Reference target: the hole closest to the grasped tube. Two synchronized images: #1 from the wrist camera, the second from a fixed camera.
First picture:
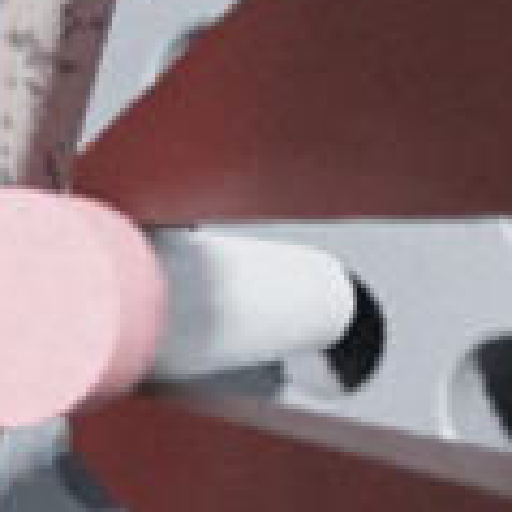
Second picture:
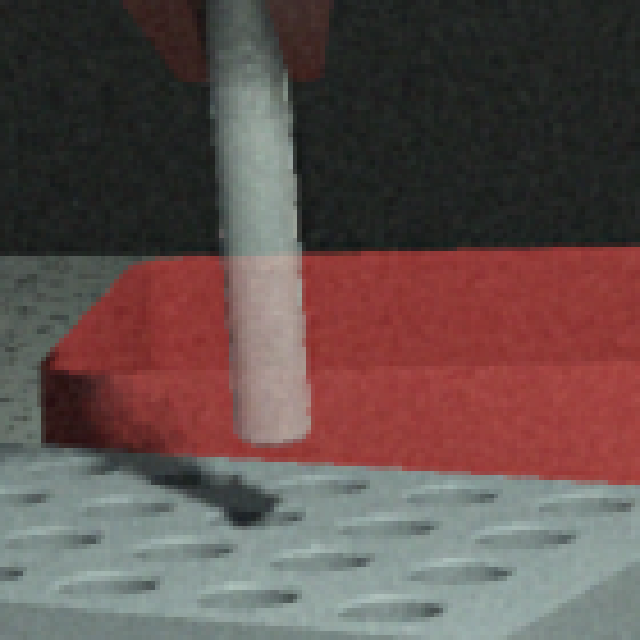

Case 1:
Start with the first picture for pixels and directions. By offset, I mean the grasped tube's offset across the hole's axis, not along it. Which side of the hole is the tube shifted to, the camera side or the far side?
The camera side, 4.4 mm.
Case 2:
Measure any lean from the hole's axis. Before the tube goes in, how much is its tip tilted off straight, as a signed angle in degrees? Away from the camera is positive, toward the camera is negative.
+14°
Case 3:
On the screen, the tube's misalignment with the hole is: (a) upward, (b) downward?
(a) upward
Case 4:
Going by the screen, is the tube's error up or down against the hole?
The error is up on the screen.
